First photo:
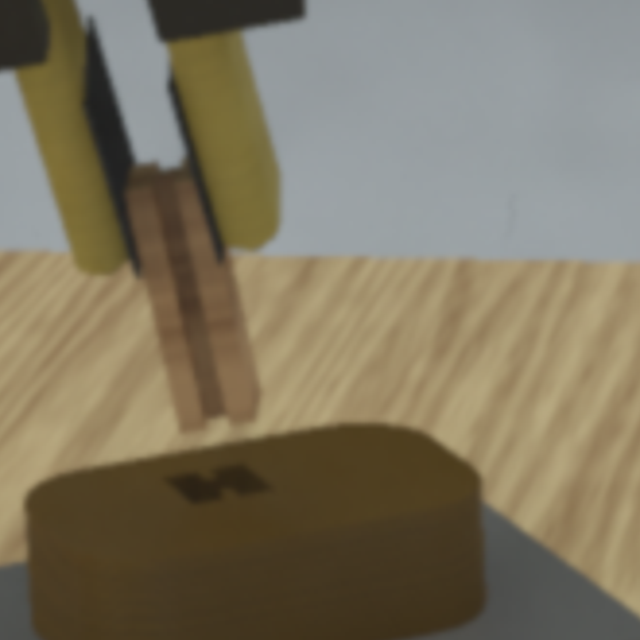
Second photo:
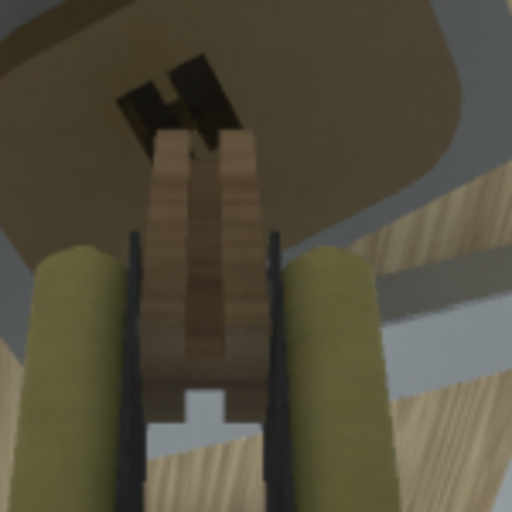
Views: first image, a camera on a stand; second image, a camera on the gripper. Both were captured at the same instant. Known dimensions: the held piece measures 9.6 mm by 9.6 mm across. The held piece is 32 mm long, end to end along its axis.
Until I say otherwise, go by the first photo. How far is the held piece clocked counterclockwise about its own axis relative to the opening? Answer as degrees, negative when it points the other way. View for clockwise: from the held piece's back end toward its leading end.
-26.2

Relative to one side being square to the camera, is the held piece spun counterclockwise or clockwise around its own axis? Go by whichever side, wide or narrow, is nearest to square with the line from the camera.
Clockwise

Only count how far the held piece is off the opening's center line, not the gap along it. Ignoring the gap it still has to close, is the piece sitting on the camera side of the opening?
Yes

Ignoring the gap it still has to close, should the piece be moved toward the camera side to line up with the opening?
No

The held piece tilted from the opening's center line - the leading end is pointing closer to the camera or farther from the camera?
Farther

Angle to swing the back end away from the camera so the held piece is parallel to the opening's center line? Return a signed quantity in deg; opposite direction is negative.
3.1

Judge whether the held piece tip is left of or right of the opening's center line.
Right

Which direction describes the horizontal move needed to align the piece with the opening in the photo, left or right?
Left

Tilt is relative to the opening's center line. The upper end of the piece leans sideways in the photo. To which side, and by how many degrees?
Left, 9.0°

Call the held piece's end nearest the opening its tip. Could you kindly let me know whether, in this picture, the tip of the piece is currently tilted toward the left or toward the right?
The tip is tilted toward the right.
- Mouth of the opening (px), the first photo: [218, 483]
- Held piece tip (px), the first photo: [221, 412]
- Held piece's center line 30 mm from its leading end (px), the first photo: [170, 189]
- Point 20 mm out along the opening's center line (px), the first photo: [210, 331]
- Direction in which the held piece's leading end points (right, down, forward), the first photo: [0.19, 0.93, 0.30]
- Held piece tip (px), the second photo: [204, 172]
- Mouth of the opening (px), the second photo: [181, 116]
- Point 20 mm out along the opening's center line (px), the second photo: [209, 193]
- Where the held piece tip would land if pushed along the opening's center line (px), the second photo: [191, 135]
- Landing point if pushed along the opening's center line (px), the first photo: [225, 490]
